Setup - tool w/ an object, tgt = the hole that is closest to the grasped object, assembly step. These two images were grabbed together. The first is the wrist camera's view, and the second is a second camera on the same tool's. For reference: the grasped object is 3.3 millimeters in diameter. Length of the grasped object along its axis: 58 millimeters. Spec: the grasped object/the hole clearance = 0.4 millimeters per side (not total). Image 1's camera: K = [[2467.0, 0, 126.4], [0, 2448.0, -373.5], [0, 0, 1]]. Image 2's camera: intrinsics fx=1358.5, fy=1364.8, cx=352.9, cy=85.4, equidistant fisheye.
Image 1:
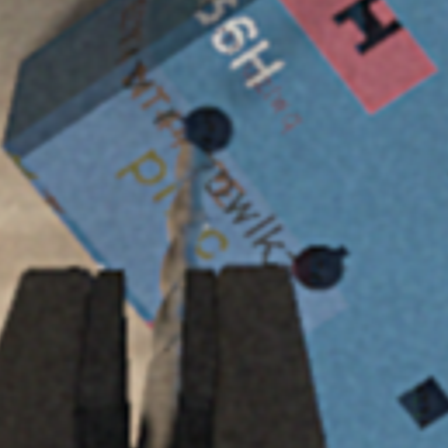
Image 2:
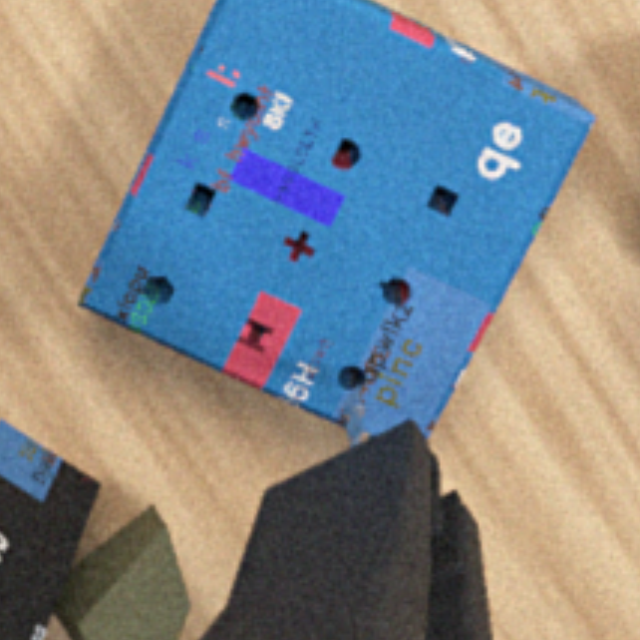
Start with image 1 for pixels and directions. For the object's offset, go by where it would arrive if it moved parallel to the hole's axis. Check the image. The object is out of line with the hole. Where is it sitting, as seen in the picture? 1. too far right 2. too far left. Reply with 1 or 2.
2
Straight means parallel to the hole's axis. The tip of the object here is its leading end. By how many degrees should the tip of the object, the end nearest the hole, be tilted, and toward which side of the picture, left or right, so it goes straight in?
2° to the left
